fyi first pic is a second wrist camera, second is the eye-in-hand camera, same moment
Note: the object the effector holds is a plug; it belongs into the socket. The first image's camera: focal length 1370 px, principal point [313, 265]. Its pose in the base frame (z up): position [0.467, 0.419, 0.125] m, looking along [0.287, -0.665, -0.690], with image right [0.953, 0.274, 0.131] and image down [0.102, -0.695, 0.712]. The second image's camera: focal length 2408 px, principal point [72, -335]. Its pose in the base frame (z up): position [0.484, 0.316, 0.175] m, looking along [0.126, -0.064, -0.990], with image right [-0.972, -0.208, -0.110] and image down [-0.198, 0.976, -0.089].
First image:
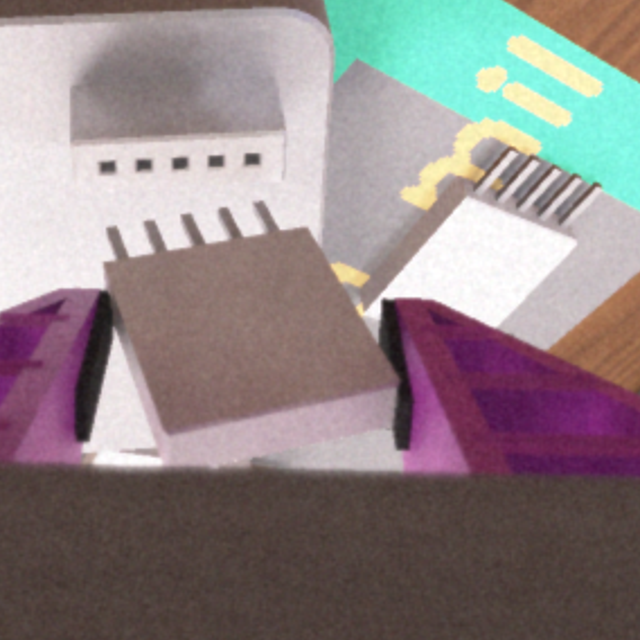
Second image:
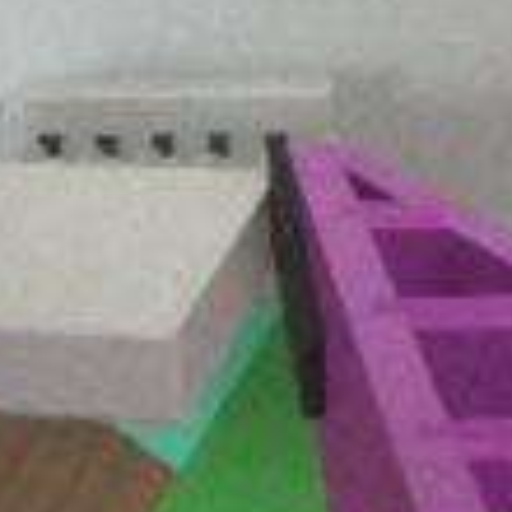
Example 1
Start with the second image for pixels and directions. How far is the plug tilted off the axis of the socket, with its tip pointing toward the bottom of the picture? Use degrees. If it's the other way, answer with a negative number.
-11.4
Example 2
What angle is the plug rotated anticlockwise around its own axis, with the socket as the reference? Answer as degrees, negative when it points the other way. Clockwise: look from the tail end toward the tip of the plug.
0.0
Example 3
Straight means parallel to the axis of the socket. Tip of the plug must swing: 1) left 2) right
1
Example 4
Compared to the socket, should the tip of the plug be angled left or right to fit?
Left.
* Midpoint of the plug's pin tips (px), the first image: [185, 218]
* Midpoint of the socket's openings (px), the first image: [180, 164]
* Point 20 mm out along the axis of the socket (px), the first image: [195, 316]
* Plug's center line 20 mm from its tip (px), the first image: [245, 343]
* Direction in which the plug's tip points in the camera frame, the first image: [-0.31, -0.54, 0.78]
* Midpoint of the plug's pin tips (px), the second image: [152, 160]
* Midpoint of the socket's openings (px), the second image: [162, 146]
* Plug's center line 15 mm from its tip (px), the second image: [81, 248]
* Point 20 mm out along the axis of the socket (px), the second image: [135, 187]
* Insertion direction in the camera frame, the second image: [0.11, 0.09, 0.99]
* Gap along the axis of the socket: 0.0076 m
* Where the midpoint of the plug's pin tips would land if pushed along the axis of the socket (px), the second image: [162, 146]
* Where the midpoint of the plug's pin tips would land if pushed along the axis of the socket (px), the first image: [180, 164]
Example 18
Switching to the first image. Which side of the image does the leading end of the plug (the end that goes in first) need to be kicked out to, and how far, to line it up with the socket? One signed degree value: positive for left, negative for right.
-11.0°
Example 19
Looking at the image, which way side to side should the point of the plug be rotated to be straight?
Right
